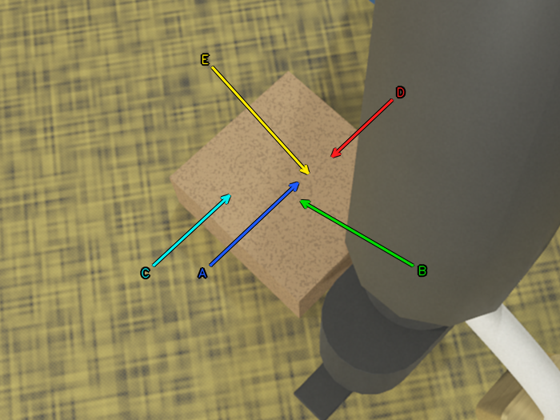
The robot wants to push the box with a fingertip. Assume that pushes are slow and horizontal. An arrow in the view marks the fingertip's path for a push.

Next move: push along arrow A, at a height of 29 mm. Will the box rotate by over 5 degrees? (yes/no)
no
